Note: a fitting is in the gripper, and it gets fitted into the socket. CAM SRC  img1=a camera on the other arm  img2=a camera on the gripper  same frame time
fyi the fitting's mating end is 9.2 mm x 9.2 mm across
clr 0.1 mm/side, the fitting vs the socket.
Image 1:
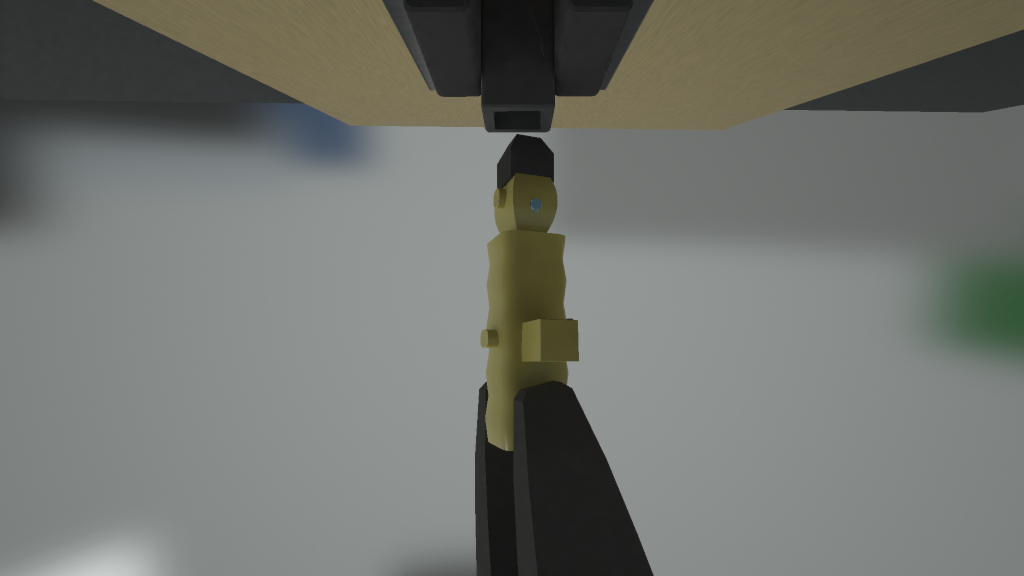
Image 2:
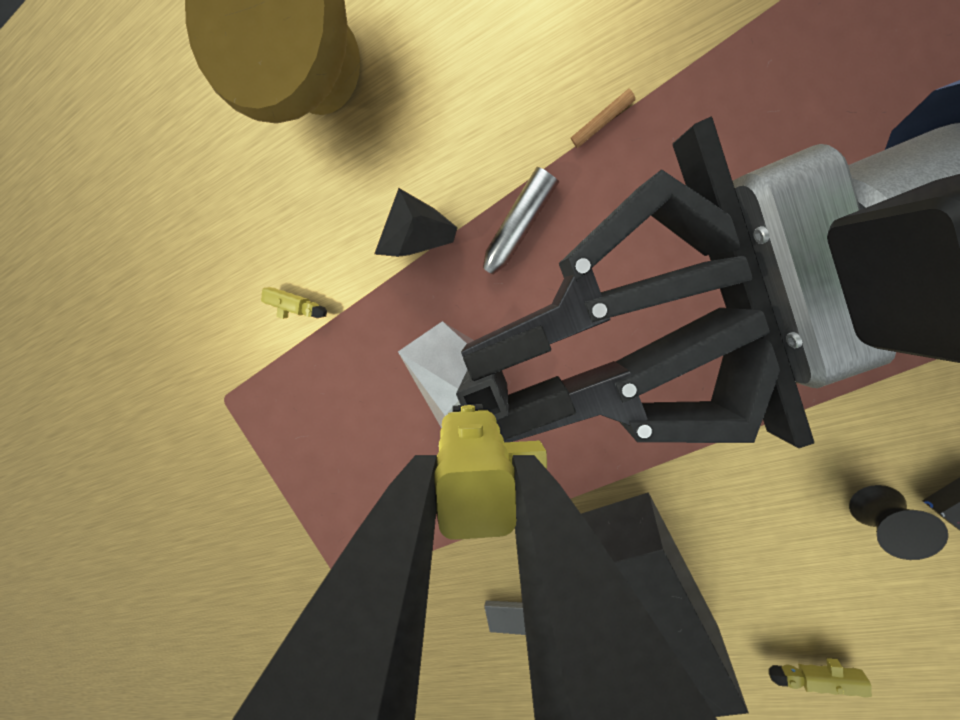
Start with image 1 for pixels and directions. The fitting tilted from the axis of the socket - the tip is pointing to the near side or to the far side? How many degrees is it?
7° to the far side
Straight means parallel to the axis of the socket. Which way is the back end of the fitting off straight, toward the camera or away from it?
Toward the camera, by 7°.
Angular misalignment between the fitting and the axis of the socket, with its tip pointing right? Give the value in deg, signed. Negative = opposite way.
0
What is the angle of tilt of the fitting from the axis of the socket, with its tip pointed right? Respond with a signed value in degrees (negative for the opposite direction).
0
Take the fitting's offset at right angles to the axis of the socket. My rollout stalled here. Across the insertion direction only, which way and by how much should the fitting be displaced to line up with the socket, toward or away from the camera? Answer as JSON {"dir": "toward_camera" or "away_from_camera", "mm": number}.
{"dir": "toward_camera", "mm": 5.5}
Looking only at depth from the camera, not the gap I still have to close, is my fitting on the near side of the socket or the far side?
It's on the far side.
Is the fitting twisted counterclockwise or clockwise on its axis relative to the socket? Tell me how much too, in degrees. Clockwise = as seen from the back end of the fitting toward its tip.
20° clockwise
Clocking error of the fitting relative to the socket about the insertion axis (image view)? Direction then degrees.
CW 20 deg
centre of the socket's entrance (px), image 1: (518, 120)
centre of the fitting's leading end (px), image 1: (524, 141)
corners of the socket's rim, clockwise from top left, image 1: (493, 111), (543, 111), (540, 129), (495, 129)
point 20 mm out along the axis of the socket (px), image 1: (518, 220)
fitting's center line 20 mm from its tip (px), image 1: (524, 233)
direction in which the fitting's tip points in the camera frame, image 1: [0.00, -0.99, 0.17]
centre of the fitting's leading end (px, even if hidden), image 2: (467, 415)
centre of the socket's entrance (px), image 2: (482, 404)
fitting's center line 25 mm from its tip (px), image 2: (470, 440)
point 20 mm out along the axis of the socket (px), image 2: (478, 423)
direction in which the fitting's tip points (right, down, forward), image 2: [-0.04, -0.11, 0.99]
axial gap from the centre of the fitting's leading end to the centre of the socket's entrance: 2.3 mm
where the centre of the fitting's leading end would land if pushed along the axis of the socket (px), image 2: (468, 413)
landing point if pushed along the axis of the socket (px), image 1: (524, 130)
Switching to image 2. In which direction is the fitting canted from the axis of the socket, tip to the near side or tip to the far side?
far side
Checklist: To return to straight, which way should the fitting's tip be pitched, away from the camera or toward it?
The tip should be pitched 4° toward the camera.
